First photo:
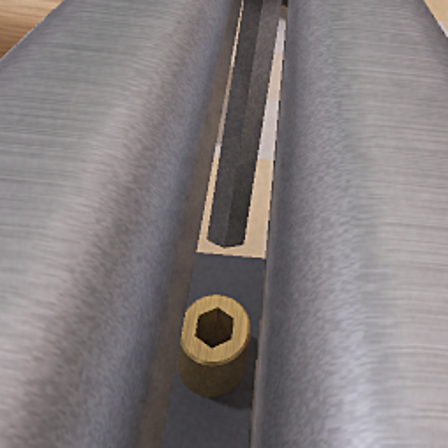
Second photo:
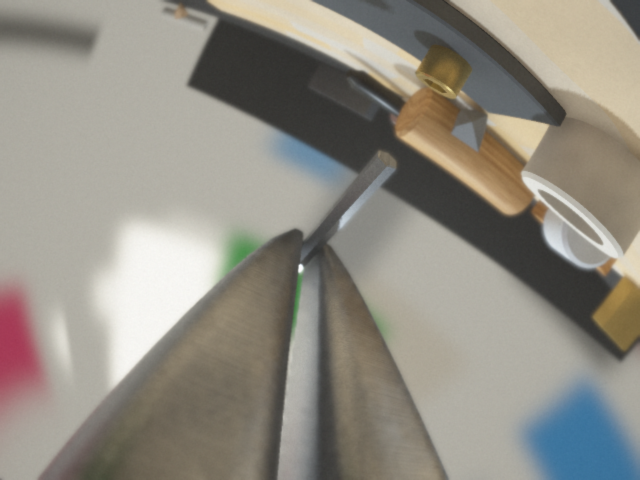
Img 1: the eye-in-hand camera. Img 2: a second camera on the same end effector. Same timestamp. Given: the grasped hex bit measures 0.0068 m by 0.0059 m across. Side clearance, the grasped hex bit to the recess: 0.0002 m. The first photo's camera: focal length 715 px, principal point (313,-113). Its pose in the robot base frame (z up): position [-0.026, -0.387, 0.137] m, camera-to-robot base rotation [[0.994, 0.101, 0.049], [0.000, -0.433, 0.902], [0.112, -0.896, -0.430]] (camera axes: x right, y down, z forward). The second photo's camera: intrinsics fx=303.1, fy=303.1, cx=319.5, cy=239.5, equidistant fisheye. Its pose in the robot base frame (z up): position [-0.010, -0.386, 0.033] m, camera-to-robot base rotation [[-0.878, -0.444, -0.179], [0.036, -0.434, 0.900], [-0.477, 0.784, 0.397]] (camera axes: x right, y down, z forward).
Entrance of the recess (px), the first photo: (214,327)
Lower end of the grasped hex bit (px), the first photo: (225,238)
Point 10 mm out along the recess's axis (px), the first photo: (218,289)
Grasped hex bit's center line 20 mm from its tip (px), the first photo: (245,114)
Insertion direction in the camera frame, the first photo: [-0.11, 0.90, 0.43]
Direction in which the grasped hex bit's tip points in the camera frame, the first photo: [-0.16, 0.99, 0.03]
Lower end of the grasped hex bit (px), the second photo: (388,158)
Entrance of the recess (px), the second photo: (435,86)
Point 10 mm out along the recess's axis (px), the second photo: (415,117)
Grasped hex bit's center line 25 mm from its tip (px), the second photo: (339,214)
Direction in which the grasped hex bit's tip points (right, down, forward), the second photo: [0.47, -0.52, -0.71]
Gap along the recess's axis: 23 mm
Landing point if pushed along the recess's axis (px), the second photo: (433,84)
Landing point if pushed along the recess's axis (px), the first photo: (217,330)
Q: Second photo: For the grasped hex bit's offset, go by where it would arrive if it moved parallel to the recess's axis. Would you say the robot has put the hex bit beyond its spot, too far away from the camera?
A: No
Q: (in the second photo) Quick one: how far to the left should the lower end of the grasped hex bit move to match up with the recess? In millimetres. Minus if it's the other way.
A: 0
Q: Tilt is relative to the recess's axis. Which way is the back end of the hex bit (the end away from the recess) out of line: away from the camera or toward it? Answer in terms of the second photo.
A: Away from the camera
